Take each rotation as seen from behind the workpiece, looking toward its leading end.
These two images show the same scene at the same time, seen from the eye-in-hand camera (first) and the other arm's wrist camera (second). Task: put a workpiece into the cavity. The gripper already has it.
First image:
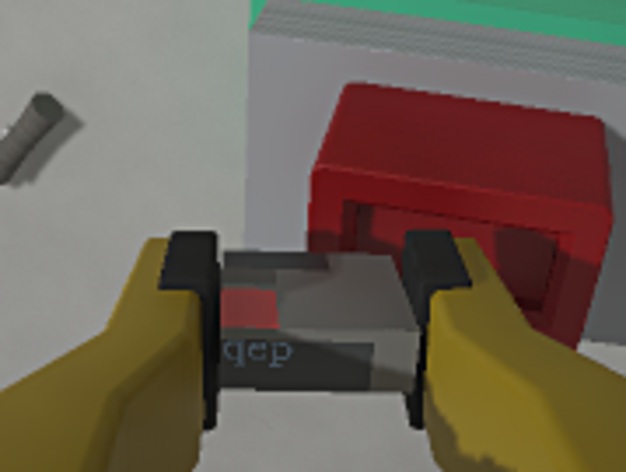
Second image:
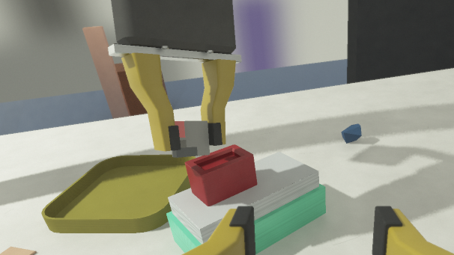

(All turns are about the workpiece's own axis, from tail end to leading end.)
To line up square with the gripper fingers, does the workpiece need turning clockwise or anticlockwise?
Anticlockwise
